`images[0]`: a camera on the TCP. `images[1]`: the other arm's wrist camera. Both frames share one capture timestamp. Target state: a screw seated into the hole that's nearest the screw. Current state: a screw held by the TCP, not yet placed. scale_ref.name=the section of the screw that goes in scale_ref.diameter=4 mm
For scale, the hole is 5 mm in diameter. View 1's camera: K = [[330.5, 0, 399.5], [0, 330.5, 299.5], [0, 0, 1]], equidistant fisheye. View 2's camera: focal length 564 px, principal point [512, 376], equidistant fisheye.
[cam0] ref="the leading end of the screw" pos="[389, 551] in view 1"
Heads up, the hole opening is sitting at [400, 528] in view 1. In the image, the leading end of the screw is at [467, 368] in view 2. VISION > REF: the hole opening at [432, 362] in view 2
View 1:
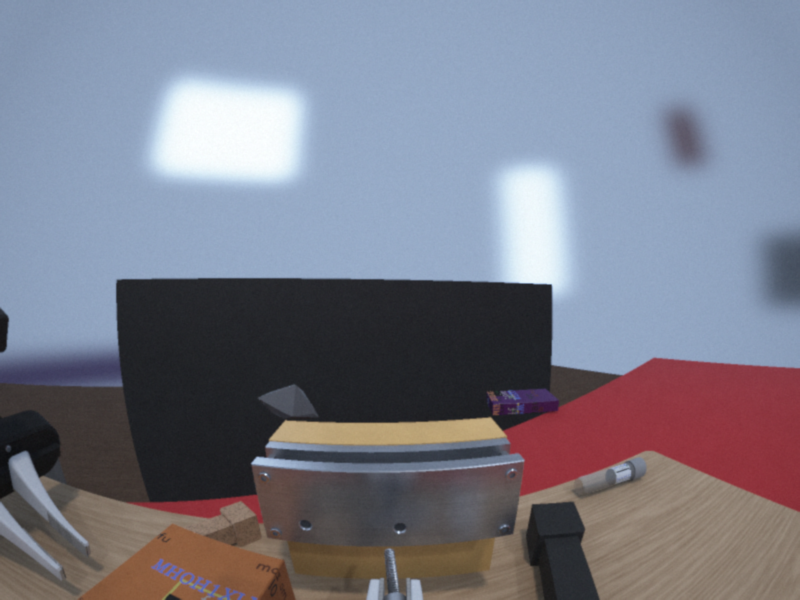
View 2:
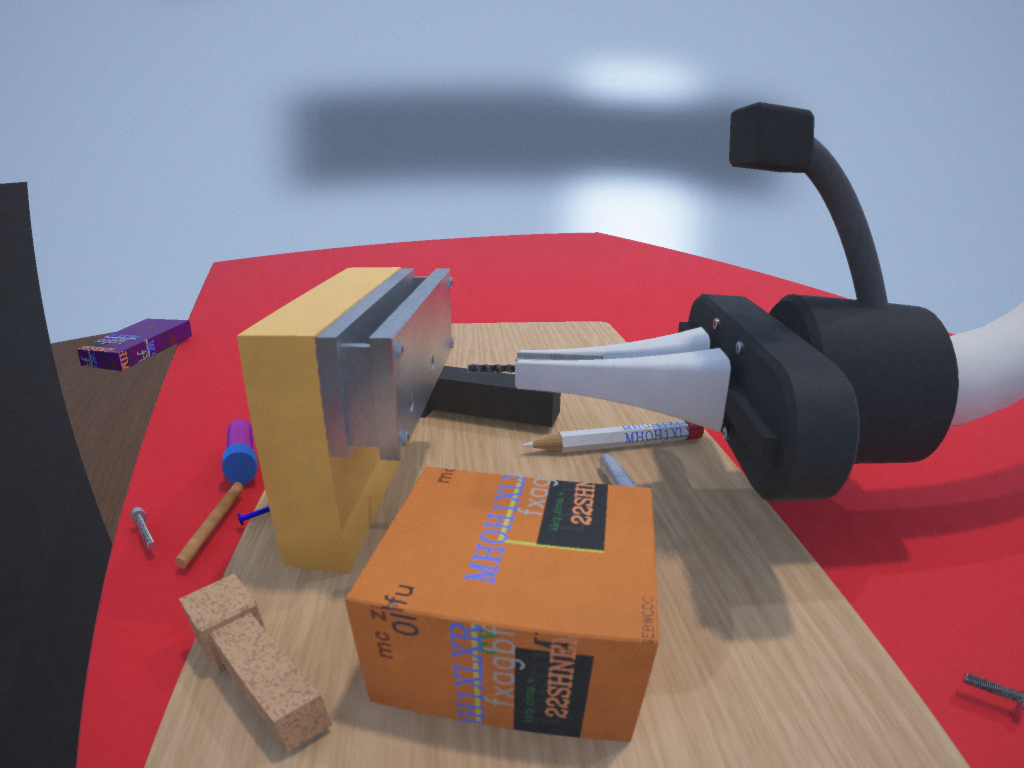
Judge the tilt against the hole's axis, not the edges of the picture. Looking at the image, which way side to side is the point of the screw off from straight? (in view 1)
Left
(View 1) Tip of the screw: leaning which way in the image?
Left
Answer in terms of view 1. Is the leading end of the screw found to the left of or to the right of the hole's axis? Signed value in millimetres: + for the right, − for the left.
-5
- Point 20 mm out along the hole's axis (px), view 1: [401, 559]
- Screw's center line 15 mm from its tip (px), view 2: [505, 368]
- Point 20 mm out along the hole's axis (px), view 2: [481, 364]
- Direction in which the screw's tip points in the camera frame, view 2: [-1.00, -0.01, -0.02]
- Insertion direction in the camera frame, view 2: [-1.00, -0.03, 0.04]
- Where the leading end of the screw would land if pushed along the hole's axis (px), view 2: [430, 367]
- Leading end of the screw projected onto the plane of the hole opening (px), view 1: [389, 528]
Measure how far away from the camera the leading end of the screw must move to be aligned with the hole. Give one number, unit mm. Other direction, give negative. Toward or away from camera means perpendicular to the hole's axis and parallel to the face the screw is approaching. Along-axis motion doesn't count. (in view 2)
4
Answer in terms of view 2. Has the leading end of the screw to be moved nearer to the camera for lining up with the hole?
No
